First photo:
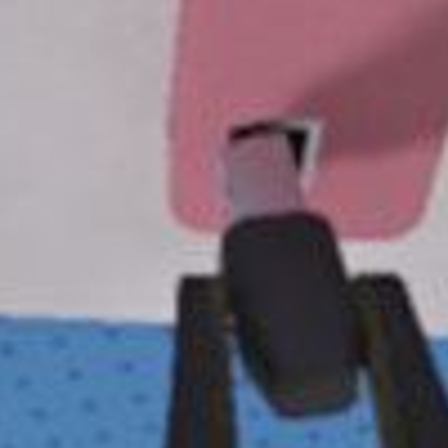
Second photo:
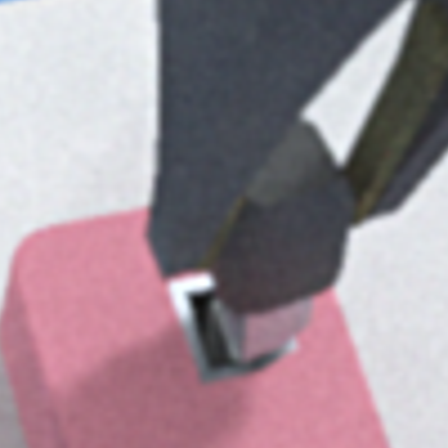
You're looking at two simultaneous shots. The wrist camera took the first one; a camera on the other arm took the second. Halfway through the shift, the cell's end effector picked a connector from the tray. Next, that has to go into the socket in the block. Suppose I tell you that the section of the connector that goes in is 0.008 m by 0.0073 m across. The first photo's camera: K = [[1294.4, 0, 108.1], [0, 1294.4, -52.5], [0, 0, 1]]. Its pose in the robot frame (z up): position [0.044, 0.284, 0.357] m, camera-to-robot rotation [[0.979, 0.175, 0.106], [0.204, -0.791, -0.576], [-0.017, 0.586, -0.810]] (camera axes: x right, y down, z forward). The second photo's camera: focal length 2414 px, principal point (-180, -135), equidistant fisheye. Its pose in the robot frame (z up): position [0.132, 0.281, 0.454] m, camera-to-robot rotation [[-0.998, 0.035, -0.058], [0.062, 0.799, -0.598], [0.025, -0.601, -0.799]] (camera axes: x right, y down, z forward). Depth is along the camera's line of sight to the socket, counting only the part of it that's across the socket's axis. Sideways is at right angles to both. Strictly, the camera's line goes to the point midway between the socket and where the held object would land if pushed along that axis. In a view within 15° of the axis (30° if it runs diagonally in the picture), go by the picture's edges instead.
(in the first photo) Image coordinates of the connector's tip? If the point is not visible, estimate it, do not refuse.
(250, 161)
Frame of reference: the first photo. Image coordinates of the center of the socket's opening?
(270, 154)
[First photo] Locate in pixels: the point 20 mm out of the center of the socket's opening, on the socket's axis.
(287, 296)
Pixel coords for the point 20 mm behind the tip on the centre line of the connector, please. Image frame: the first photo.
(291, 307)
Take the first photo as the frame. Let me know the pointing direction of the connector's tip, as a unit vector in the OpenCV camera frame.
[-0.11, -0.59, 0.80]
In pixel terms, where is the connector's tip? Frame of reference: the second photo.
(262, 313)
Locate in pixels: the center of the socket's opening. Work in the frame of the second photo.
(235, 323)
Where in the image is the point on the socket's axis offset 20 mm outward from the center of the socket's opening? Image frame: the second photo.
(274, 222)
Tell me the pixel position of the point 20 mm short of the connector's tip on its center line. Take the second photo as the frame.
(275, 216)
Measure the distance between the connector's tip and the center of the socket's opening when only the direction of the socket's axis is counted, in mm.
2
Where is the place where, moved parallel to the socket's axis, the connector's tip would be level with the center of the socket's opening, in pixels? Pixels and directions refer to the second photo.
(259, 320)
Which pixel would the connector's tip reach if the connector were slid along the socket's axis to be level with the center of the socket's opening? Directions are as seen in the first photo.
(249, 151)
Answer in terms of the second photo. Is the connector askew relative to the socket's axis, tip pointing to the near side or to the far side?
Far side
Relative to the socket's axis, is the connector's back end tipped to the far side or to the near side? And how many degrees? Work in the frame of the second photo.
4° to the near side
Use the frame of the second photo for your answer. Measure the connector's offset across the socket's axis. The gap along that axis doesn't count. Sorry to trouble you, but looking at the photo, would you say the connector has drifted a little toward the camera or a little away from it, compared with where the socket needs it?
away
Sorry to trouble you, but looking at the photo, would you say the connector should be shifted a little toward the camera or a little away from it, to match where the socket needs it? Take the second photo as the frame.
toward
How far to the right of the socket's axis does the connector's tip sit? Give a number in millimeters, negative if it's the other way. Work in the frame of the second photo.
2
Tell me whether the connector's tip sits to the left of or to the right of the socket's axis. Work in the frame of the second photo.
Right
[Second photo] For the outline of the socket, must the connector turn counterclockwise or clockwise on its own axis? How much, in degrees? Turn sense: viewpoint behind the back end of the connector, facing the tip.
4° clockwise
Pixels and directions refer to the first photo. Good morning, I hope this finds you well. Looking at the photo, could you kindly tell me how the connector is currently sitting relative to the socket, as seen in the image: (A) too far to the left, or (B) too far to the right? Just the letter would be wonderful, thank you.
A
